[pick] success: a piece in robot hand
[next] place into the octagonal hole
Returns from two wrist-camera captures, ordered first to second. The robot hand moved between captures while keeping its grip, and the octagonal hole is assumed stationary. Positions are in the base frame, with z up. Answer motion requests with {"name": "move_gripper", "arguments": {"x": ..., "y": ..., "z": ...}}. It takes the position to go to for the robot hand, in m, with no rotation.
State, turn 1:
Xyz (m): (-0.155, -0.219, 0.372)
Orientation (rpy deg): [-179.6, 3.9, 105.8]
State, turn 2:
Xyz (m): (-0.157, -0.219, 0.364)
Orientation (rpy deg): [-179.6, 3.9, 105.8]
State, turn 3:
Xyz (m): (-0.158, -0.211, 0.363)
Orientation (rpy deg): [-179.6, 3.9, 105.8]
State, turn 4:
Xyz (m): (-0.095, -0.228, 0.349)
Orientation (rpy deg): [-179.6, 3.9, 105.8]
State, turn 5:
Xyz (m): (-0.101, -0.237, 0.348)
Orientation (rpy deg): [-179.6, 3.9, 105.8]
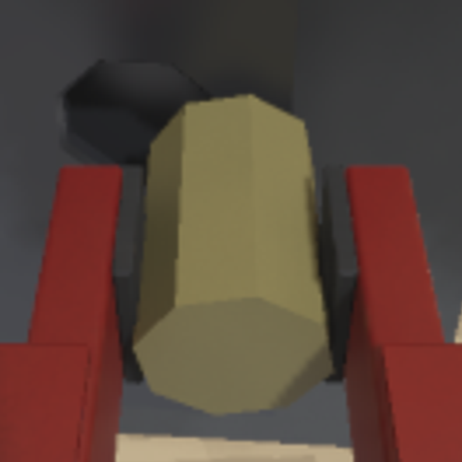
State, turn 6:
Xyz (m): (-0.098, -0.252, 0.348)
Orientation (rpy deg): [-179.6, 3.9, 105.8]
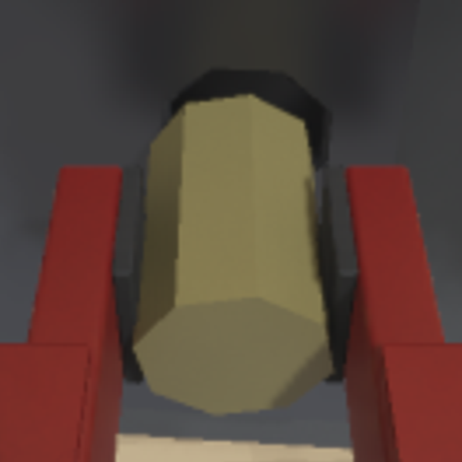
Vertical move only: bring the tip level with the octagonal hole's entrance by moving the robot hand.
{"name": "move_gripper", "arguments": {"x": -0.098, "y": -0.252, "z": 0.345}}

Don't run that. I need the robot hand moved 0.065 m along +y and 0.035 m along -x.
{"name": "move_gripper", "arguments": {"x": -0.133, "y": -0.187, "z": 0.348}}
